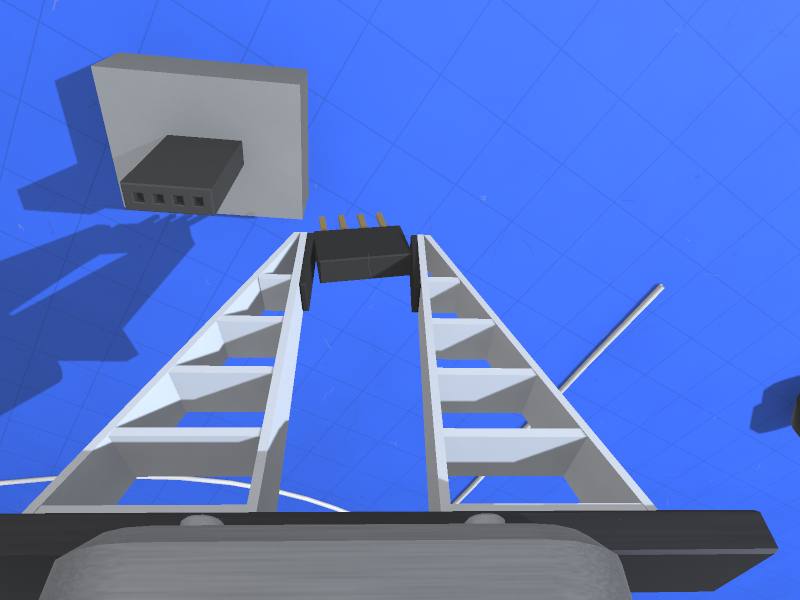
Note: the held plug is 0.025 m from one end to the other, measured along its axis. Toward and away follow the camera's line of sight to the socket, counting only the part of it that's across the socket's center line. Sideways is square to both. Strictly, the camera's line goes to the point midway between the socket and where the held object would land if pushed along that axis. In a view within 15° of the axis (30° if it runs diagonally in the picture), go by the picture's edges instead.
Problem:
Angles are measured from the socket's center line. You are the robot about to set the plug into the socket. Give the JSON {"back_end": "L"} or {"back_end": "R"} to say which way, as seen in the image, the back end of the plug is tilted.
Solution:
{"back_end": "R"}

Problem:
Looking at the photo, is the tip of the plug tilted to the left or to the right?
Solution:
To the left.

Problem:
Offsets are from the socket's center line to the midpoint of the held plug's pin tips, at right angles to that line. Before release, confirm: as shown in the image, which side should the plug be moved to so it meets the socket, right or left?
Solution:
Left

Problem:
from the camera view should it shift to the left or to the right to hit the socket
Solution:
to the left

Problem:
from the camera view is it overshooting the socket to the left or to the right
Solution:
to the right

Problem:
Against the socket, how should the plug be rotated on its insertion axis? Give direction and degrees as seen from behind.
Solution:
Clockwise 3°

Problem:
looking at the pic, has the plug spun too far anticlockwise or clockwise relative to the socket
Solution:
anticlockwise
